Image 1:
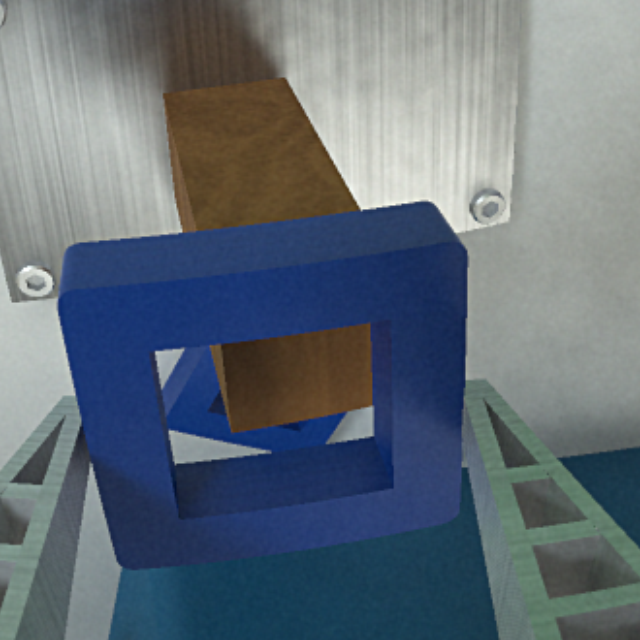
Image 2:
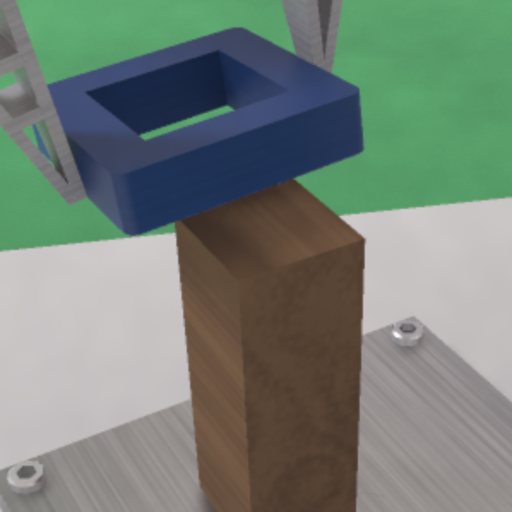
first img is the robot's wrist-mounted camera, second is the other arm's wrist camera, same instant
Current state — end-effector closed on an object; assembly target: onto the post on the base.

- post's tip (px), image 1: (311, 357)
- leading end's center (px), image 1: (267, 375)
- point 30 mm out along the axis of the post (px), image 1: (391, 555)
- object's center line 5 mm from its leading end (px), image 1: (274, 405)
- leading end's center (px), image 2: (195, 149)
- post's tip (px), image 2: (267, 225)
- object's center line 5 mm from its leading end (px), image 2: (189, 116)
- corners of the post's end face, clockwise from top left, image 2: (173, 213), (293, 177), (365, 238), (238, 280)
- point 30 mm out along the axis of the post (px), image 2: (260, 21)
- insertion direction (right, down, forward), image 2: [0.02, 0.77, 0.64]
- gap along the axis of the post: 10.4 mm
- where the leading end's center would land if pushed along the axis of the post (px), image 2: (200, 213)
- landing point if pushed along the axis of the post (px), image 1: (247, 314)
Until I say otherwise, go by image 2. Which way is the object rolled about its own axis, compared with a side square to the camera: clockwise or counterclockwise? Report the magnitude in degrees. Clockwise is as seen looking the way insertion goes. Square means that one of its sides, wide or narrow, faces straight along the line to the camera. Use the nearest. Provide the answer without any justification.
counterclockwise, 21°
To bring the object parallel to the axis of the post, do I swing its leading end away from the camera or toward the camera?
away
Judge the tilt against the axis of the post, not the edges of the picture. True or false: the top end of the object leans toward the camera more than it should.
False
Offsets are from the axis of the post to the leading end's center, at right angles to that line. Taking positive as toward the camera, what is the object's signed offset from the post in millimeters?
-4.2 mm
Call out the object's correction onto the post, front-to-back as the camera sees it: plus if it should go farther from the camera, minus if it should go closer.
-4.2 mm
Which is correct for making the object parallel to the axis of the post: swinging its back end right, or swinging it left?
right
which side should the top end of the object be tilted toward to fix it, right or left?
right
